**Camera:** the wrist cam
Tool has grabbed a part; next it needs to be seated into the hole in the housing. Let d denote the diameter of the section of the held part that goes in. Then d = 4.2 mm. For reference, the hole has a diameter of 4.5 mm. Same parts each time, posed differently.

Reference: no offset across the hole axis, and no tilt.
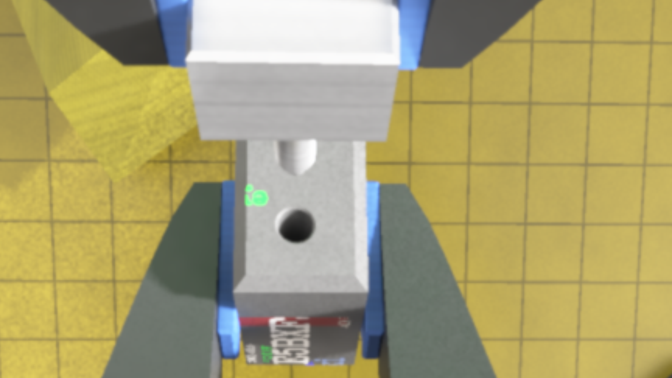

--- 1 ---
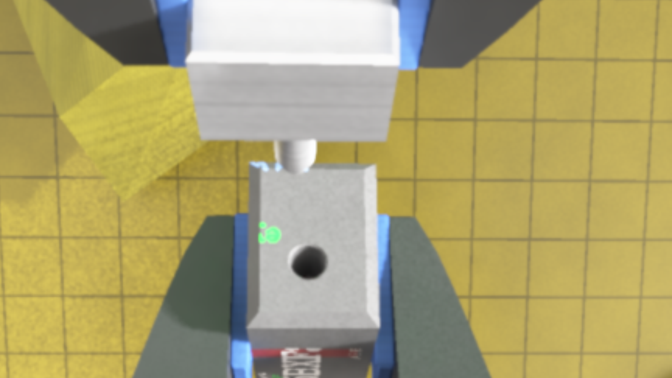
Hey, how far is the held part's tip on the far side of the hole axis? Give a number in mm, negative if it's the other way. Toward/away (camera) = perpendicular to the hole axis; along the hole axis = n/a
3.7

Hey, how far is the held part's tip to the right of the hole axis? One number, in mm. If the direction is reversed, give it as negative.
-1.6
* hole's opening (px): (308, 261)

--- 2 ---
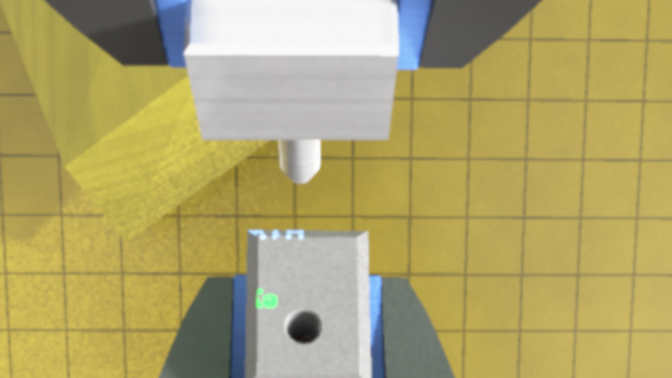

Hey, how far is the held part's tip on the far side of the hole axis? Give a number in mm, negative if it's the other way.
8.4

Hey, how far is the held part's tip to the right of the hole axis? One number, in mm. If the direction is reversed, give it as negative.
-0.5
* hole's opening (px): (303, 326)
